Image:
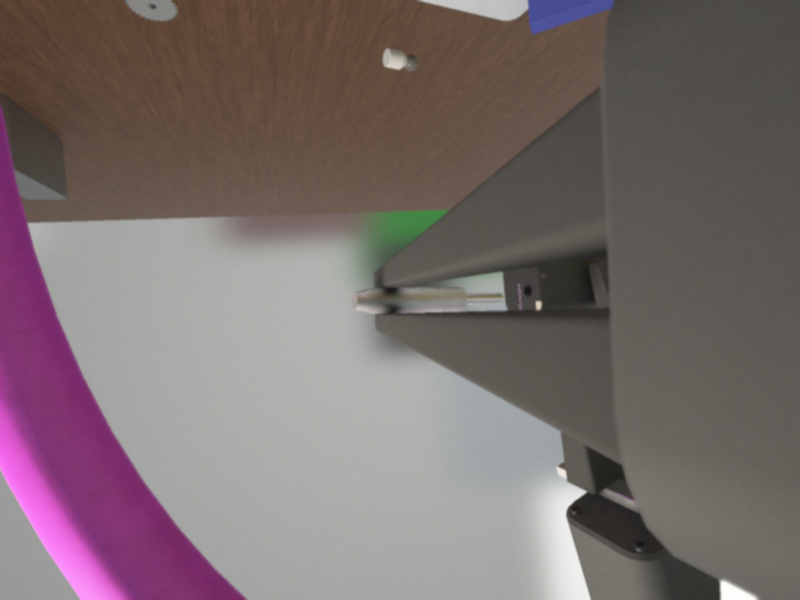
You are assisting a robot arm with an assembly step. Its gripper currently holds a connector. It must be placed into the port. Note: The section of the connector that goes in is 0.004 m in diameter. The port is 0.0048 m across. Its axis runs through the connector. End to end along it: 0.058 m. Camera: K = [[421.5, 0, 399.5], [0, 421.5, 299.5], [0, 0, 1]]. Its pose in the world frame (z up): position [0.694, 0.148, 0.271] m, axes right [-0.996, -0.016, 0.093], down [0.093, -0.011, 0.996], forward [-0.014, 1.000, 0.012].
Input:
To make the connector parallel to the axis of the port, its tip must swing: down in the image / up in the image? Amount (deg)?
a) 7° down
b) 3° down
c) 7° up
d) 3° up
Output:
d

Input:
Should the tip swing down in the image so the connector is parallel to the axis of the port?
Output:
no

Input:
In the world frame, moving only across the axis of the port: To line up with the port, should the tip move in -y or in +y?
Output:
+y

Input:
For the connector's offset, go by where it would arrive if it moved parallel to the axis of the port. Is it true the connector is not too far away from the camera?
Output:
Yes

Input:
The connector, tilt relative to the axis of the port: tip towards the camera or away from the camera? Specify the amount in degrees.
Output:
1° away

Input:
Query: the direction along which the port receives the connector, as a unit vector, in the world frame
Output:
[-0.93, 0.38, 0.02]

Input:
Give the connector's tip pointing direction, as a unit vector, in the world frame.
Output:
[-0.92, 0.39, 0.07]

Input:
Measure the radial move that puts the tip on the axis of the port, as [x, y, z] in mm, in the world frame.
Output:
[1.0, 2.5, -2.1]

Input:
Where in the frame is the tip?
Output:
(501, 298)

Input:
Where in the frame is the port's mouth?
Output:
(527, 290)

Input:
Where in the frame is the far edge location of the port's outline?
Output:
(523, 291)

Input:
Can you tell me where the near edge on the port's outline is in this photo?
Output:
(531, 290)

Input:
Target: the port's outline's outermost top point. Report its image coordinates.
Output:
(527, 284)

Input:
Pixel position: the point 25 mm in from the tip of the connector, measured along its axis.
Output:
(443, 299)

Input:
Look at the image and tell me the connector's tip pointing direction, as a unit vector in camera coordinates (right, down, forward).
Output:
[0.92, -0.01, 0.40]

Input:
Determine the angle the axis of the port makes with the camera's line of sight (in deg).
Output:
50

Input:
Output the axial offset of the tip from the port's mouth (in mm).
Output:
15.0

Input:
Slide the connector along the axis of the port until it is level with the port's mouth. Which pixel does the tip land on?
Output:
(532, 295)
